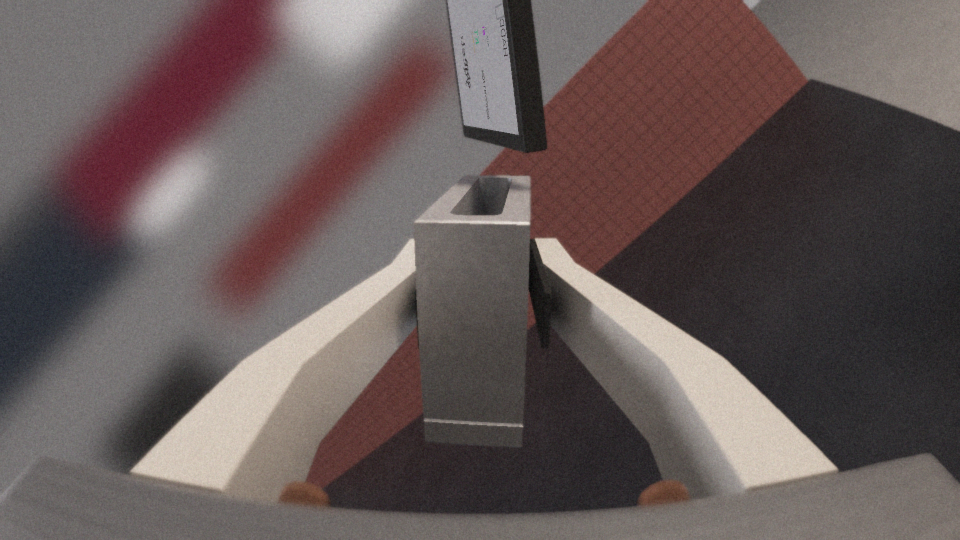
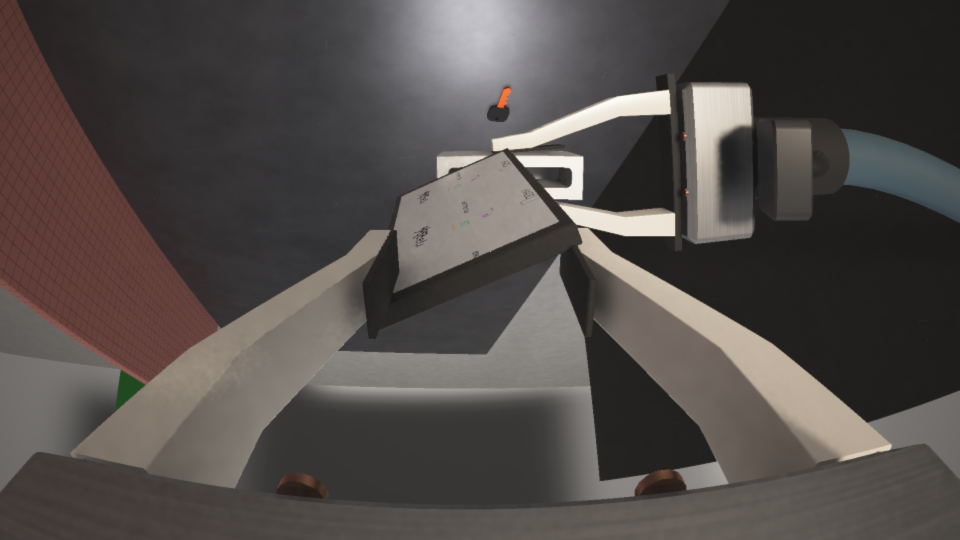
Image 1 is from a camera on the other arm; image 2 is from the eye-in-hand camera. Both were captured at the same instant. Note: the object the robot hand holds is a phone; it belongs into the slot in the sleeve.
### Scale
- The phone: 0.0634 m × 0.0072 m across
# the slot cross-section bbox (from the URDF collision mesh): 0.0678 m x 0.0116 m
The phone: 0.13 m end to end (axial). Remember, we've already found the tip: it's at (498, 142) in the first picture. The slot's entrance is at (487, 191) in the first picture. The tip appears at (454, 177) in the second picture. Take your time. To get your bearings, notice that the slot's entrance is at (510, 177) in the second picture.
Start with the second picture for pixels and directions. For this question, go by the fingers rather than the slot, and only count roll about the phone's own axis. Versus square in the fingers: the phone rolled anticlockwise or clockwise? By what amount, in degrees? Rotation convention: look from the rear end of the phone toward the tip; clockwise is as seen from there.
anticlockwise, 23°

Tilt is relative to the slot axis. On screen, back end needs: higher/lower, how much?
Higher, 6°

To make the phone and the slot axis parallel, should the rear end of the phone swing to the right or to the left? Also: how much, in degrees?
left, 5°

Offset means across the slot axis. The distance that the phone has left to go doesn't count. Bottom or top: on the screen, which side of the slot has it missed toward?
top

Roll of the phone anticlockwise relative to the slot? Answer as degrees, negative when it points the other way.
23

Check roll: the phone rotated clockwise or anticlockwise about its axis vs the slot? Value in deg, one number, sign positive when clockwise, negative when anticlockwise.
-23
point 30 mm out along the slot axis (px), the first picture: (487, 84)
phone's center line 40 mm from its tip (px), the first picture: (484, 24)
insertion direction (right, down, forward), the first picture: [0.00, 0.95, 0.30]
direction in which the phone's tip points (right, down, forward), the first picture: [0.12, 0.92, 0.37]
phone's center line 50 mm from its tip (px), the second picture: (459, 203)
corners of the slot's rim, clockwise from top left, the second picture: (447, 167), (572, 167), (572, 188), (448, 188)
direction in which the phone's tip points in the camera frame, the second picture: [-0.09, -0.39, 0.92]
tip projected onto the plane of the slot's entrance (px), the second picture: (455, 175)
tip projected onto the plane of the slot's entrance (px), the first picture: (498, 178)

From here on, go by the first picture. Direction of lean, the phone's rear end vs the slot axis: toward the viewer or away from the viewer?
toward

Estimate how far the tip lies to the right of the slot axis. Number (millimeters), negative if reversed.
3.4

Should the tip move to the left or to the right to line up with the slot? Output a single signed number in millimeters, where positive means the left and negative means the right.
3.4
